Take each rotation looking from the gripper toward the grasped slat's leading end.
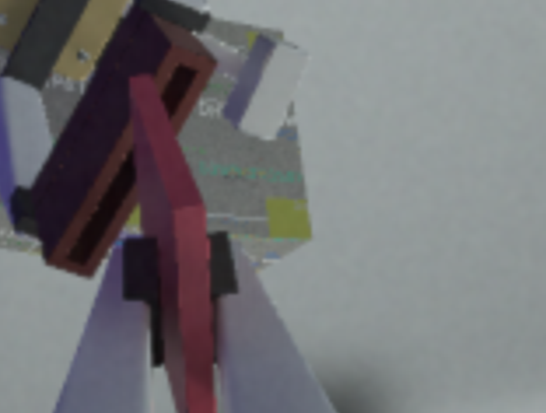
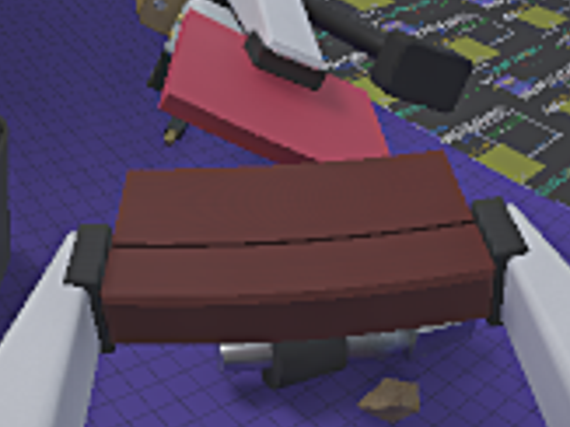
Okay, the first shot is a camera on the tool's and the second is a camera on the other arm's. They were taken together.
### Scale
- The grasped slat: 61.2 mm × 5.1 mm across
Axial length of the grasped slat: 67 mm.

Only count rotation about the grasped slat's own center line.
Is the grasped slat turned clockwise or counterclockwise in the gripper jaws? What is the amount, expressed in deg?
counterclockwise, 1.0 degrees
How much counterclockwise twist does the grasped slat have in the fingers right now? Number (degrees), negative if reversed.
1.0
